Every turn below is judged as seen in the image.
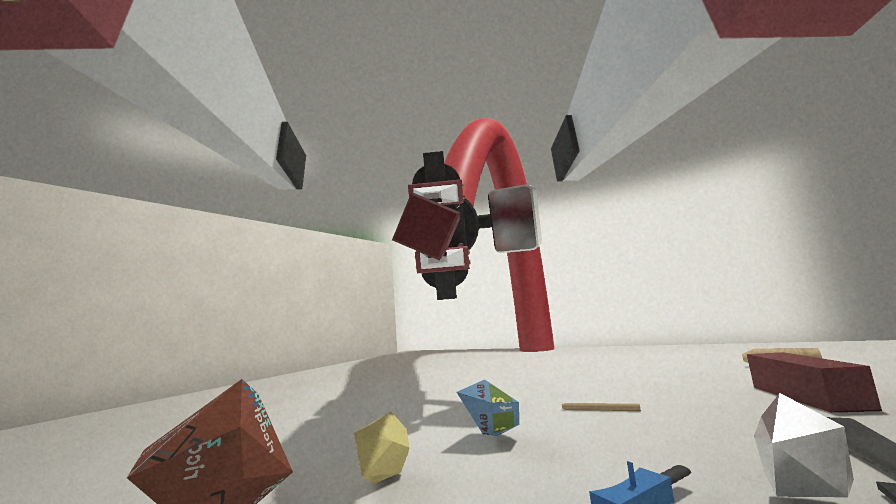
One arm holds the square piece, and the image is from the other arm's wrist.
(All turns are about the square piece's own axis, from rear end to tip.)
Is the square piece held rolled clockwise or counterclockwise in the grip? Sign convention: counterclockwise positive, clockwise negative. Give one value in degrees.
-28
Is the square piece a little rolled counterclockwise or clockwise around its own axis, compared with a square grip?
Clockwise
